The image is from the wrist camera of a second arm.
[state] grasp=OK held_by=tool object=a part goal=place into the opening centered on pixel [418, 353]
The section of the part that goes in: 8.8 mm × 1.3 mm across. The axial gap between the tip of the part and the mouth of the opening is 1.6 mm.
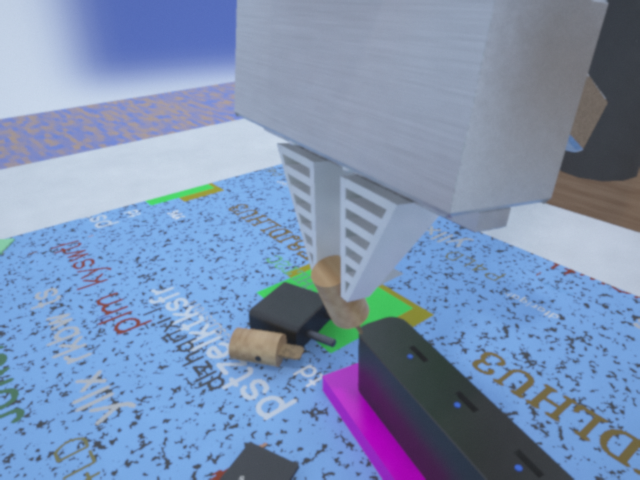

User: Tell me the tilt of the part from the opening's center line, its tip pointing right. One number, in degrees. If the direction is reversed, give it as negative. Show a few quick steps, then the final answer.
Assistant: Tip at [357, 329]
30 mm back along its center line: [335, 281]
If it were straight, that would be at [358, 267]
The difference has a component of 21.0 px left
At about 2.59 px/mm, that's 21.0 / 2.59 = 8.1 mm
Its tail end leans asin(8.1 / 30) = 16° that way, so its tip points right
Answer: 16
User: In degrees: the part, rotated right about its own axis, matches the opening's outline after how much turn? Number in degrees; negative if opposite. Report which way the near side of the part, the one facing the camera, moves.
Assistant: 3
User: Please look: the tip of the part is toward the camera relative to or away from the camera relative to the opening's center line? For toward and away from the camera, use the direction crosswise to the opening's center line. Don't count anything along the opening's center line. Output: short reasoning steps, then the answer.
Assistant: Tip at [357, 329], opening at [418, 353]
Gap along the axis ≈ 1.6 mm
Pushed straight in, it lands at [357, 332]
Its miss has a component of 16.6 px away from the camera
Scale that way ≈ 1.6 px/mm
Offset = 16.6 / 1.6 = 10.4 mm
Answer: away
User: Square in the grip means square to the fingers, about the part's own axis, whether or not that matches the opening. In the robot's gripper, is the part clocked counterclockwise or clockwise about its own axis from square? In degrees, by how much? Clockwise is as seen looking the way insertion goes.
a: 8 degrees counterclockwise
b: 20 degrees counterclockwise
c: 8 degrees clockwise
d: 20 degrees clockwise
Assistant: c
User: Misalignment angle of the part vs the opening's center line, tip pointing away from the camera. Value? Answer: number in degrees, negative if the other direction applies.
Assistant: 15
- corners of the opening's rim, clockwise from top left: [408, 347], [413, 345], [429, 360], [423, 362]
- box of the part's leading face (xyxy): [353, 323, 362, 334]
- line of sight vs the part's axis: 41 degrees
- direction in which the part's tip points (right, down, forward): [0.33, 0.72, 0.61]
